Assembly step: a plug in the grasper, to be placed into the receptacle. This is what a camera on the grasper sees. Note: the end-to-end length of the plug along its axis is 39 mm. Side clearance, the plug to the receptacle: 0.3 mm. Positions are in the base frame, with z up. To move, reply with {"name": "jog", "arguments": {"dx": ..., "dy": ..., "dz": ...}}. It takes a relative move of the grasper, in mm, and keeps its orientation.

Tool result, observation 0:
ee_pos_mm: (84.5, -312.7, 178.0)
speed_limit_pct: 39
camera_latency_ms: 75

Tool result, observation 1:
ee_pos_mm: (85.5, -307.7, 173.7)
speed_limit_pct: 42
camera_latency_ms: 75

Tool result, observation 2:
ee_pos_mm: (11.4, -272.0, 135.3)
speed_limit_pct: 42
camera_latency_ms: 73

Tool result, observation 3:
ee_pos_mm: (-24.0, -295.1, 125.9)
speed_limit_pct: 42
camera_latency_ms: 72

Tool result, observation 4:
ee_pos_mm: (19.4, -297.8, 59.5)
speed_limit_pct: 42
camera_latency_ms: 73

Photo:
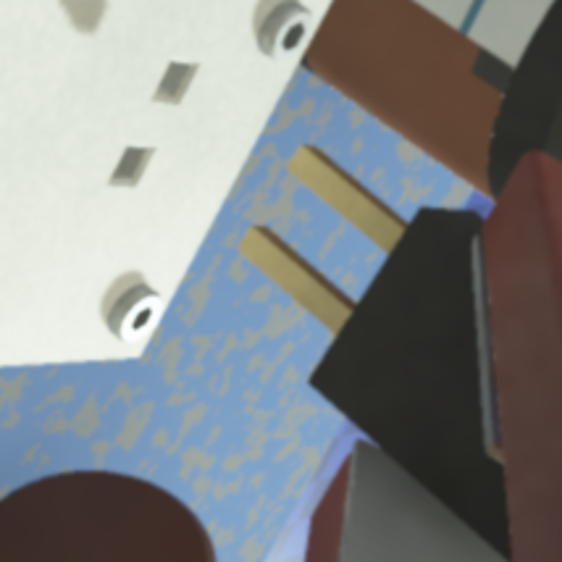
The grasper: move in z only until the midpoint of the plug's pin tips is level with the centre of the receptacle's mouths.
{"name": "jog", "arguments": {"dx": 0.0, "dy": 0.0, "dz": -11.0}}

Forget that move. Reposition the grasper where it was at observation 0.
{"name": "jog", "arguments": {"dx": 65.1, "dy": -14.9, "dz": 118.5}}
